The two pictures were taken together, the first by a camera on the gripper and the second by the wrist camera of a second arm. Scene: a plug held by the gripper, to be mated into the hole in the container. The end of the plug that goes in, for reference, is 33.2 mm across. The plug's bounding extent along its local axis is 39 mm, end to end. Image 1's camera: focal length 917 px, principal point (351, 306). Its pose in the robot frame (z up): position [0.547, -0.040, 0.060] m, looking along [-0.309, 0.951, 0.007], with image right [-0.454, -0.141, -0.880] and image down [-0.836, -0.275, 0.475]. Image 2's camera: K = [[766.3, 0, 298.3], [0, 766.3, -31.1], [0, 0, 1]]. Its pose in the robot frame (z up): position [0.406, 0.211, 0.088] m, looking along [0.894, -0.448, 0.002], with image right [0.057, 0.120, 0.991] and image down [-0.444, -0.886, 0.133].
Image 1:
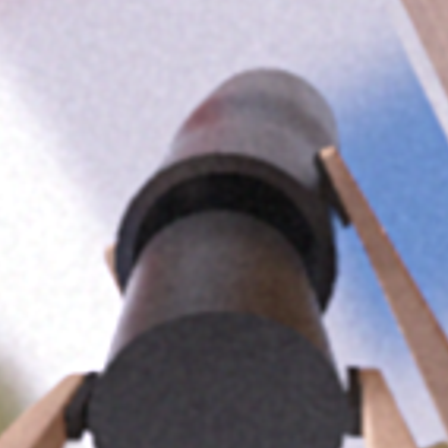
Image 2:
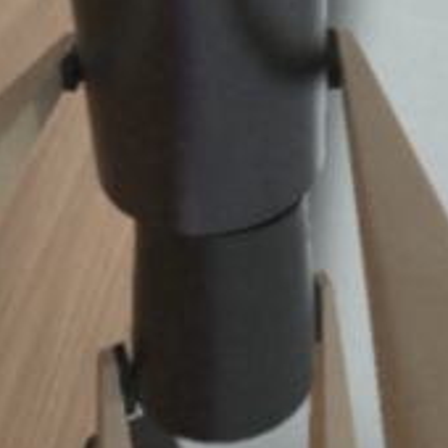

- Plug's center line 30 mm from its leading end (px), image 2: (223, 324)
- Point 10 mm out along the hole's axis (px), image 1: (220, 281)
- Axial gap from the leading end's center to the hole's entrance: 5.5 mm
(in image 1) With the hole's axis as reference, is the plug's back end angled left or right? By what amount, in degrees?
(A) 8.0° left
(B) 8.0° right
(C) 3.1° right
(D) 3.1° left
B
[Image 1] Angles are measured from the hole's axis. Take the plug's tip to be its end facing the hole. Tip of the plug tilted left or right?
Left
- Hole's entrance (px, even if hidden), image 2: (211, 149)
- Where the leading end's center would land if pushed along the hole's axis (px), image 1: (224, 282)
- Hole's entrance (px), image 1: (226, 264)
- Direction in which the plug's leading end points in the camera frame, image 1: [-0.12, -0.47, 0.87]
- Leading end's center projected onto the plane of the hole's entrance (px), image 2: (220, 160)
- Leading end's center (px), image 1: (221, 292)
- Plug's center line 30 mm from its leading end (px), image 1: (220, 387)
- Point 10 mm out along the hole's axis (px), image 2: (214, 192)
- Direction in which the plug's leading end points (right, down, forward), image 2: [0.02, -0.96, -0.28]
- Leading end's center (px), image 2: (222, 184)
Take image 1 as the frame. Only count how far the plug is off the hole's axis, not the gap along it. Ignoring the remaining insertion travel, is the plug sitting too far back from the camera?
Yes.
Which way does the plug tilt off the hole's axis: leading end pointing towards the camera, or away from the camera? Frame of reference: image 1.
Towards
